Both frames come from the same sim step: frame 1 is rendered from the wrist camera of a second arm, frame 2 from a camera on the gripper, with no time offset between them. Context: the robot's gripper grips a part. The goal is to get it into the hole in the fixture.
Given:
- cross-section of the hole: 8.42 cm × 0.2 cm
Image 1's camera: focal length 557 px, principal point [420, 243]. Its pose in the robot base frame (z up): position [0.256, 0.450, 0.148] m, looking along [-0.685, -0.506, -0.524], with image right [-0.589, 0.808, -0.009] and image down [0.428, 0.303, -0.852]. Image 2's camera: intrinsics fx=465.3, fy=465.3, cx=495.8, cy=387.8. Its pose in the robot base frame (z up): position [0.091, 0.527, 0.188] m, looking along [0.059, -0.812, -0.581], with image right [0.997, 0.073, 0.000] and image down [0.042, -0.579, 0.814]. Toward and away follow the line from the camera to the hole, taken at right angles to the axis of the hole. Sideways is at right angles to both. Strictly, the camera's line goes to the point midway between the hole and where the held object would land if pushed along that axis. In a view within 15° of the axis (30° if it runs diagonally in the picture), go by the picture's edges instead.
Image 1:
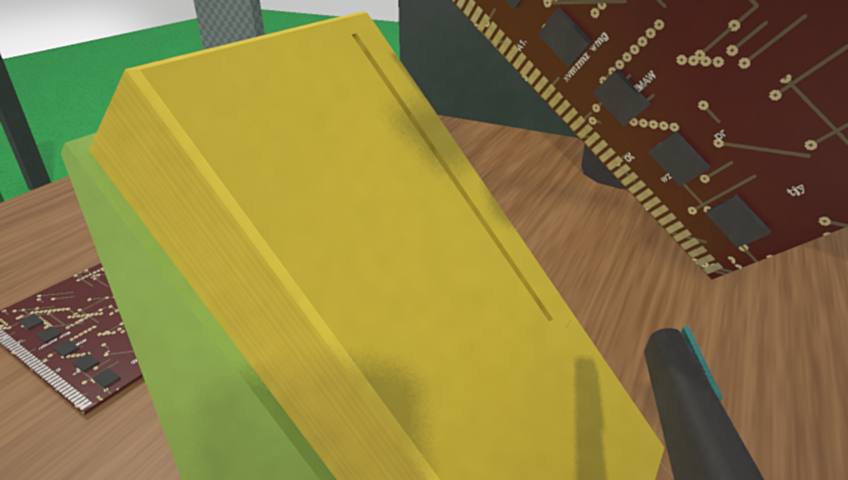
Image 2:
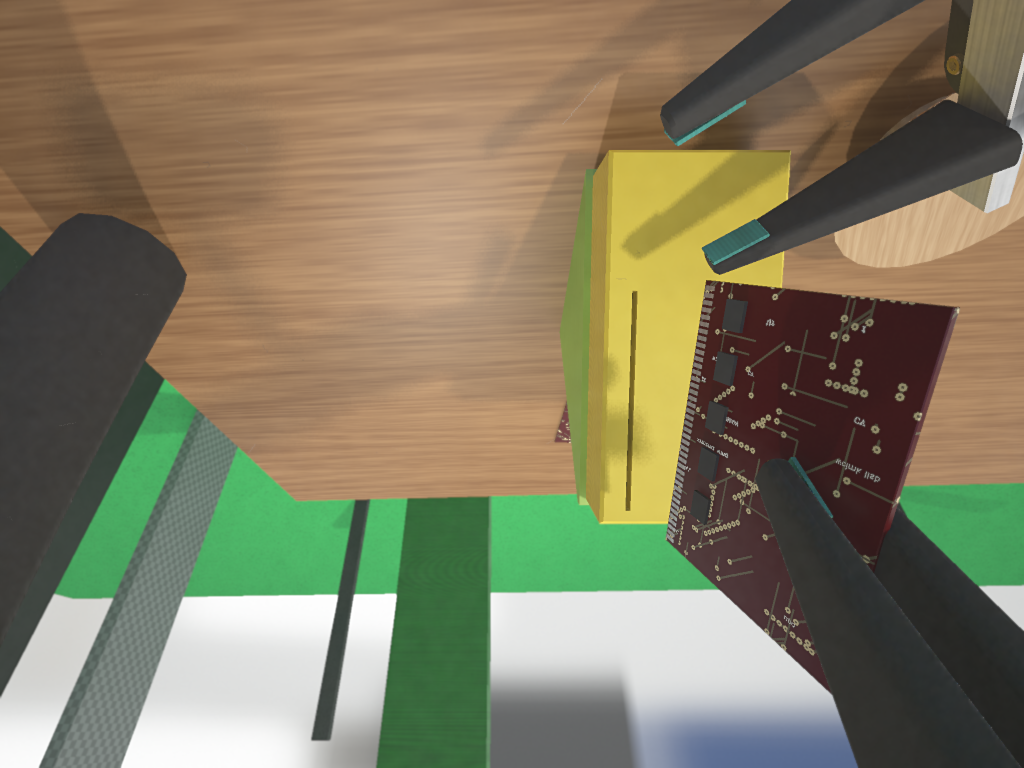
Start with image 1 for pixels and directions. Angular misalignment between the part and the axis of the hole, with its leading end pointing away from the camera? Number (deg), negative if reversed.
18
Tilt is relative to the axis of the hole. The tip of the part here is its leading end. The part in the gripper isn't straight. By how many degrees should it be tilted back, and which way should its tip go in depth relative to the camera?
18°, tip toward the camera
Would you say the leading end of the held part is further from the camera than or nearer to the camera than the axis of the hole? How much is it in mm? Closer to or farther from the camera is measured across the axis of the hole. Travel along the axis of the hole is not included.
Nearer, 6.7 mm
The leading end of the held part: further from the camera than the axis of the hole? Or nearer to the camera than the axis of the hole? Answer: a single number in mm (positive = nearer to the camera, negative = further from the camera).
6.7
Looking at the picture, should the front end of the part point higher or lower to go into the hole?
higher
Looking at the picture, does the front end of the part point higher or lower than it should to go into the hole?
lower
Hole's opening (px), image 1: [455, 181]
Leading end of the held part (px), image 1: [559, 113]
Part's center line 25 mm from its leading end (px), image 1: [648, 19]
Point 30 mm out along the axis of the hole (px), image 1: [553, 116]
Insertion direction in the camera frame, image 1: [-0.63, 0.37, 0.69]
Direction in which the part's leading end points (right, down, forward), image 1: [-0.32, 0.36, 0.87]
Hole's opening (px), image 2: [631, 403]
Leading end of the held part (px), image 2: [685, 420]
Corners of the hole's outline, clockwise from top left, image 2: [632, 295], [637, 295], [630, 506], [625, 506]
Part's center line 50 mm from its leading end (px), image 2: [846, 505]
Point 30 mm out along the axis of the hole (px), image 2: [658, 417]
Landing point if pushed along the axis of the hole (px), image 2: [648, 404]
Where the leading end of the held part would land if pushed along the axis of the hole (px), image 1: [441, 191]
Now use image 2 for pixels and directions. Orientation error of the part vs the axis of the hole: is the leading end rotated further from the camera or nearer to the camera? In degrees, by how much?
Nearer, 20°
